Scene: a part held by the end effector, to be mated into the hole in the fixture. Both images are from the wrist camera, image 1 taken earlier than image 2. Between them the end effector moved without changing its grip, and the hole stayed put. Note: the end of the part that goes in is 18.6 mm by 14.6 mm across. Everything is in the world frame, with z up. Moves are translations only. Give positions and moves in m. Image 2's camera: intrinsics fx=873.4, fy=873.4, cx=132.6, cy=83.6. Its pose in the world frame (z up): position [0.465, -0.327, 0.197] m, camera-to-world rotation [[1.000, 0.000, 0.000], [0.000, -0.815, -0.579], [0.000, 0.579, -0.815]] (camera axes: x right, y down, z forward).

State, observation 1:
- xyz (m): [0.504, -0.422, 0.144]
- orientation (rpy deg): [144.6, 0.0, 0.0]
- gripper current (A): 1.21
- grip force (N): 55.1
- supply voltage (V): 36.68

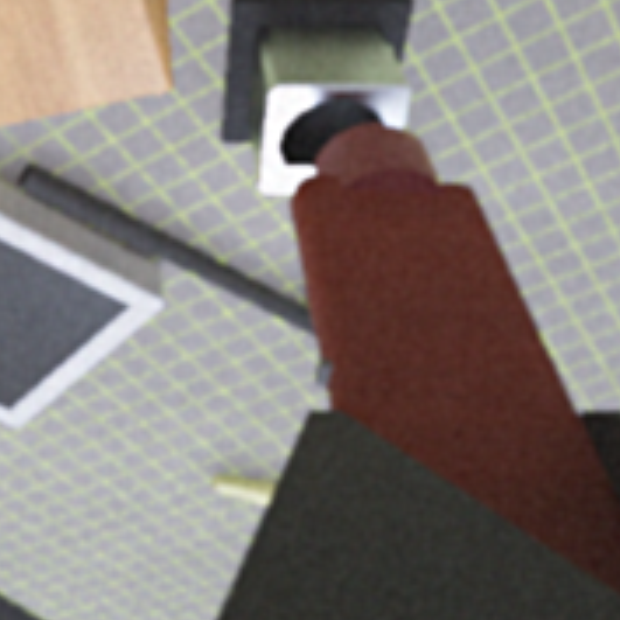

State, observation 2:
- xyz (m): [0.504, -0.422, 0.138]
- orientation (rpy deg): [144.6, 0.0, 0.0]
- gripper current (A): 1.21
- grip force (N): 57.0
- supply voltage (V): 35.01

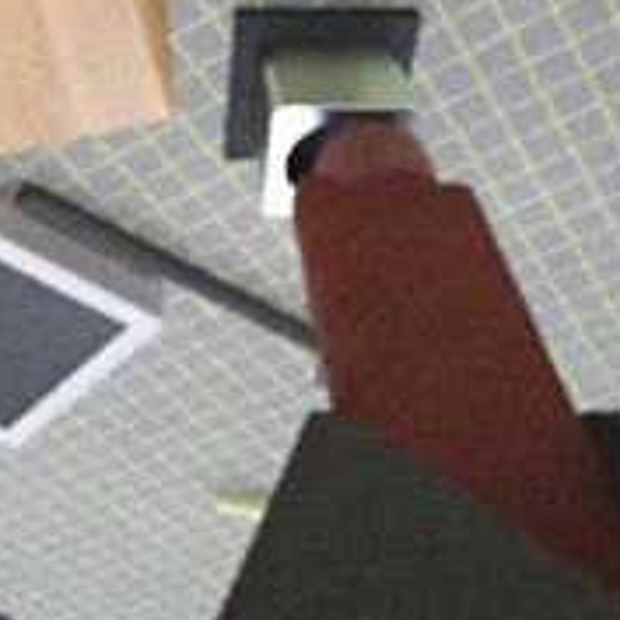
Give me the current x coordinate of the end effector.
0.504
